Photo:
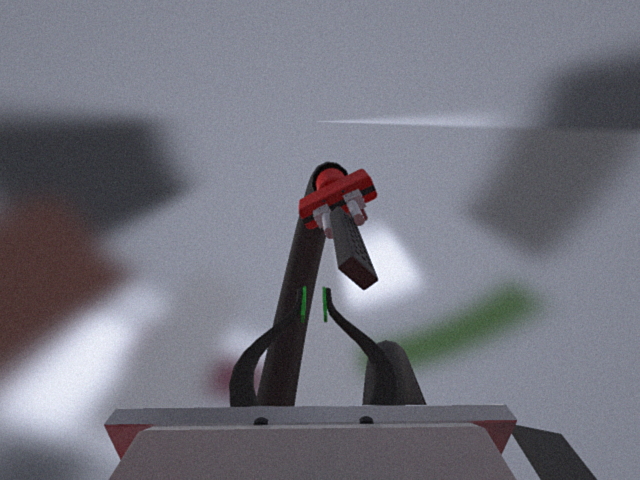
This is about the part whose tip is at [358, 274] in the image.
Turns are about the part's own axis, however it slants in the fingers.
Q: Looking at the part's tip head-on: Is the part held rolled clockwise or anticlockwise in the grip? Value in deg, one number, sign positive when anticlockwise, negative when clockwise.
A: 18
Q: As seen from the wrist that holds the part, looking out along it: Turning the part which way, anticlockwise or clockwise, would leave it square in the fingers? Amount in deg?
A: 18 degrees anticlockwise
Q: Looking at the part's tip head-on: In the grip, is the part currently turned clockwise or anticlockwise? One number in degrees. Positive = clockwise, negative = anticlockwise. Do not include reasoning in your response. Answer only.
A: -18
